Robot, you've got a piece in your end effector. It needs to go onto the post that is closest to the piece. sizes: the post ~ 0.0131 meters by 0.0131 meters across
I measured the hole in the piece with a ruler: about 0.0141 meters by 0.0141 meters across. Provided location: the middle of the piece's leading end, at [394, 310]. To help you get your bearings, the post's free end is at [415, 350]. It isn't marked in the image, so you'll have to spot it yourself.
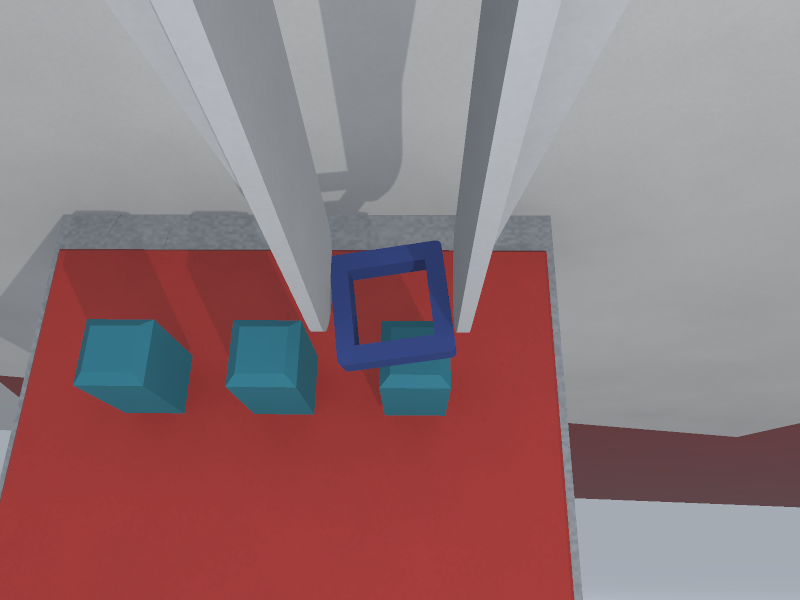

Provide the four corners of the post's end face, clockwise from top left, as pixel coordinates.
[391, 327], [439, 327], [440, 374], [390, 374]
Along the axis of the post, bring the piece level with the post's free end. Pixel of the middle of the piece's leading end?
[394, 314]
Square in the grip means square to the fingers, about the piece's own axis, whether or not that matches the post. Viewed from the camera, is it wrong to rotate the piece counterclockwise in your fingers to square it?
Yes
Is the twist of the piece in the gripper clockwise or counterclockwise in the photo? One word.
counterclockwise
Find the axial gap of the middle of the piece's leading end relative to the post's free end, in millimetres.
1.8 mm
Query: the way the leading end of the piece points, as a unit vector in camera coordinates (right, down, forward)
[0.12, 0.30, 0.94]
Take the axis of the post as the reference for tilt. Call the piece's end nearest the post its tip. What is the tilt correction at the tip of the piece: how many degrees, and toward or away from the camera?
4° toward the camera
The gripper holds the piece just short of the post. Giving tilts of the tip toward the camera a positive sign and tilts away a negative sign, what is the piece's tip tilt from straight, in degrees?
-4°
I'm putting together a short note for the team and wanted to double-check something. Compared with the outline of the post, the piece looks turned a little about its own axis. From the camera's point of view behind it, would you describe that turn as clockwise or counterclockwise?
Counterclockwise
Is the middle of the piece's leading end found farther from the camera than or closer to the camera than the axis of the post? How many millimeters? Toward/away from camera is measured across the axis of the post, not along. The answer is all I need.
Farther, 7.4 mm
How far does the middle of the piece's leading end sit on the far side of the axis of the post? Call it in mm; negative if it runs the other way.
7.4
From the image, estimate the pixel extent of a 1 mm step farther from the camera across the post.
5.2
